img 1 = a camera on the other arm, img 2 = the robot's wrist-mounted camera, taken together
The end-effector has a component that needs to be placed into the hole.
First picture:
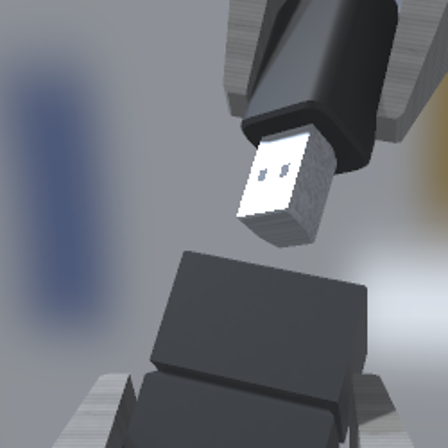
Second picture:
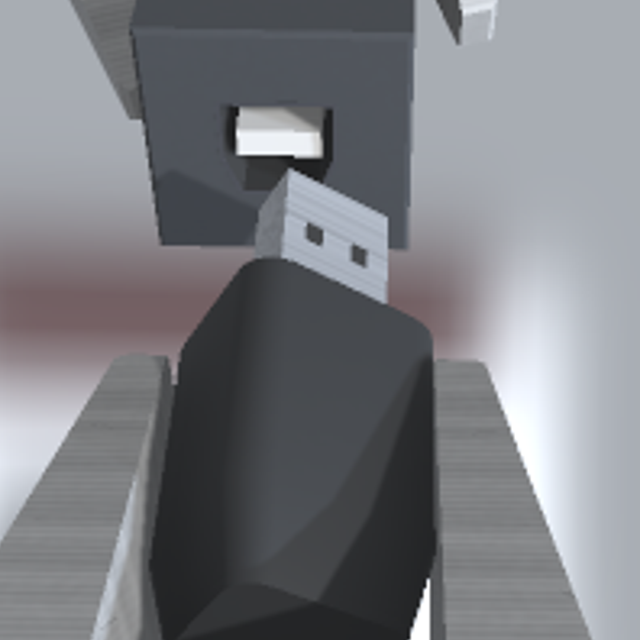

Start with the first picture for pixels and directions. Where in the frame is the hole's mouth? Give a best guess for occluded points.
(284, 302)
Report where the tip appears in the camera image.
(279, 231)
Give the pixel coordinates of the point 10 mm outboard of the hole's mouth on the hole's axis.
(305, 227)
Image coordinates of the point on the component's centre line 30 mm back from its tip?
(338, 31)
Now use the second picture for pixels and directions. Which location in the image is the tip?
(313, 224)
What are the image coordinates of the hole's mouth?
(278, 149)
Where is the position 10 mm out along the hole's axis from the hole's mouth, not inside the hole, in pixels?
(269, 232)
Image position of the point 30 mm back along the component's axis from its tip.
(291, 567)
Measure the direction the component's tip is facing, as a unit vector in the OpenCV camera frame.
[0.01, -0.78, 0.63]
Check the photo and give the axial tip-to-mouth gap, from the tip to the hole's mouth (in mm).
9 mm
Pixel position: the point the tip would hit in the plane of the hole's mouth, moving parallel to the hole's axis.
(319, 151)
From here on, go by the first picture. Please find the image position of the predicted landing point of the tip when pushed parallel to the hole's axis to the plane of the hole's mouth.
(259, 297)
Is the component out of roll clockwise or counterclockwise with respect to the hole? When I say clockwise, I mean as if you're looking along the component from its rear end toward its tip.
Clockwise
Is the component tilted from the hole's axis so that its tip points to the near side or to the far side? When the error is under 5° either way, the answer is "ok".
ok
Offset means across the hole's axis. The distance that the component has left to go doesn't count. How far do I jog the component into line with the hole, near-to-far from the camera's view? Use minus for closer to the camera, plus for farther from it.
-1 mm
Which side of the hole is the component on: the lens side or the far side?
the far side
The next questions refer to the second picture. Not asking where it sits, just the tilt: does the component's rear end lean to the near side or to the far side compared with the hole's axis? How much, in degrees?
Far side, 2°
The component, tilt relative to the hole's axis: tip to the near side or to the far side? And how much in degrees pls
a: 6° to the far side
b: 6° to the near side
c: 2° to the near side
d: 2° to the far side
c
